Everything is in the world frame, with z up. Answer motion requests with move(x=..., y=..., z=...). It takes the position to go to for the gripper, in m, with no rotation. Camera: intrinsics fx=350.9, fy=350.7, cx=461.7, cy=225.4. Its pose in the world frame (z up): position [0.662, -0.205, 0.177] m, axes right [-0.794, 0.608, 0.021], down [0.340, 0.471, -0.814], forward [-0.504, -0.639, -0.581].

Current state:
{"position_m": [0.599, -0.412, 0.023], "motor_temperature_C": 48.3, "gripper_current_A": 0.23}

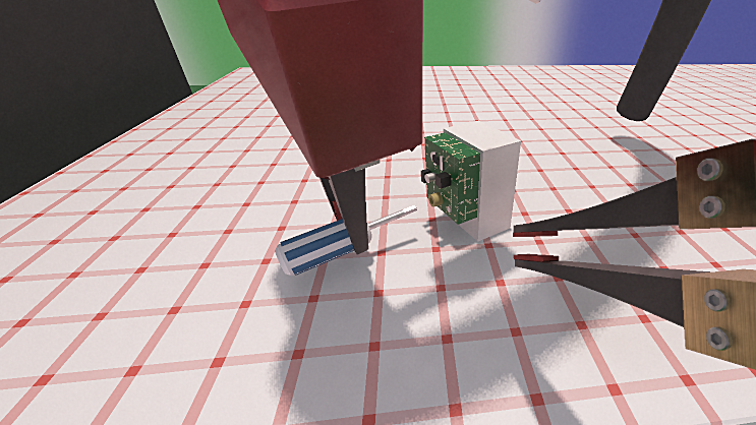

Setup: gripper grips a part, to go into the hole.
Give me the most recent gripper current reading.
0.23 A
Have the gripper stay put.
move(x=0.599, y=-0.412, z=0.023)
